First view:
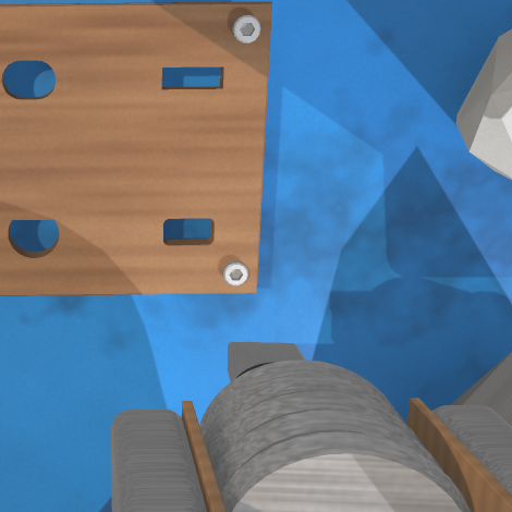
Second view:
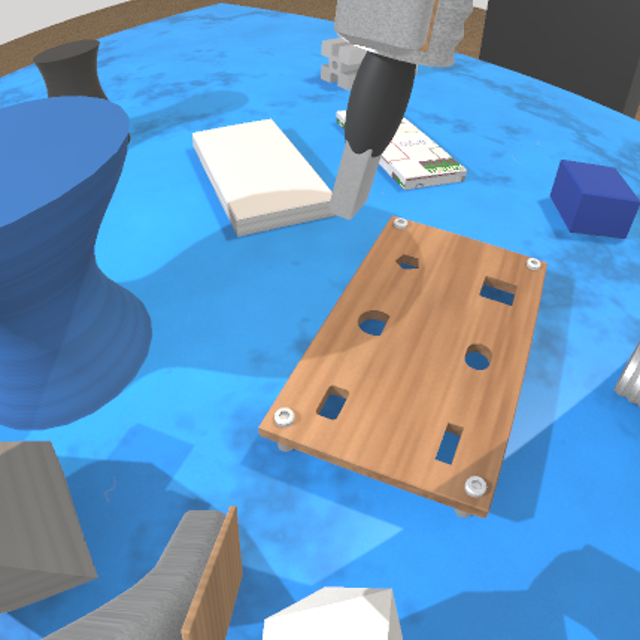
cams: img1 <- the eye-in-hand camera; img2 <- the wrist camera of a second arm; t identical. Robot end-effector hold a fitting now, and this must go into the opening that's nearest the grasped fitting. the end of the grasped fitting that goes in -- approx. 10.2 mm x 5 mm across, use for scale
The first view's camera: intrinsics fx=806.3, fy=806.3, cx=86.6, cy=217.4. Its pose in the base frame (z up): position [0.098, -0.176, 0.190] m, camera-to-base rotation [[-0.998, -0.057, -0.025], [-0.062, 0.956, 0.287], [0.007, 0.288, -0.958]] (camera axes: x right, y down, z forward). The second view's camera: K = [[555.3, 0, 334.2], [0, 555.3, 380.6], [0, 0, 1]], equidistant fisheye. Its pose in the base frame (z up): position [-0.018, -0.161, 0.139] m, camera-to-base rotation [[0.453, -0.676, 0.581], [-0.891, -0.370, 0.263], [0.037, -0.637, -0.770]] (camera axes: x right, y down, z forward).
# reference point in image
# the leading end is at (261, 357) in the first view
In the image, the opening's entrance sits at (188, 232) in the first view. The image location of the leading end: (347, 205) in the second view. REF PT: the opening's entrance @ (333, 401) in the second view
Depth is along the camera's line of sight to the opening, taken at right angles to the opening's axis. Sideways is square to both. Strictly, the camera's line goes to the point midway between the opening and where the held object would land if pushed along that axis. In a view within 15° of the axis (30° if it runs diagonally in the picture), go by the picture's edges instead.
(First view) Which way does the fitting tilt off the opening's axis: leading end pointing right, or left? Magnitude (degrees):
right, 1°
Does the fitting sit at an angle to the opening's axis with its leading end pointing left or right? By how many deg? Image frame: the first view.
right, 1°
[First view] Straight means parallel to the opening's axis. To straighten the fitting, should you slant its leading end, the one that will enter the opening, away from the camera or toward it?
toward
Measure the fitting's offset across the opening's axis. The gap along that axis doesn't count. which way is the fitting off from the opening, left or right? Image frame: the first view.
right
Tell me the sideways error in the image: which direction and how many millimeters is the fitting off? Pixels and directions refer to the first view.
Right, 3 mm
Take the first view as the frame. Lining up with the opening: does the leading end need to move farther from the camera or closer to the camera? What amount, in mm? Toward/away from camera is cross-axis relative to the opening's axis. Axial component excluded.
0 mm
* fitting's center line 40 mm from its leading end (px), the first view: (309, 475)
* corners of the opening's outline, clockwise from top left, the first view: (163, 219), (214, 218), (213, 244), (163, 245)
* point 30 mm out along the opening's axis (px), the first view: (208, 279)
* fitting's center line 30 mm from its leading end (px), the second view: (389, 64)
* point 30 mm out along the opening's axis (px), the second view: (337, 327)
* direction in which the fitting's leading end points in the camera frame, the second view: [-0.23, 0.64, 0.73]
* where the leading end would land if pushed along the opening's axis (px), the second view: (335, 409)
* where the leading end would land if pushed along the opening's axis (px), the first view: (199, 225)
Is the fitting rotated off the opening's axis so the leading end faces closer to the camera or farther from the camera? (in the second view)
closer
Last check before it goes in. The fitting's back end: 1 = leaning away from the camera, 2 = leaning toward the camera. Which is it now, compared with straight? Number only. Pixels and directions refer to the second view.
1
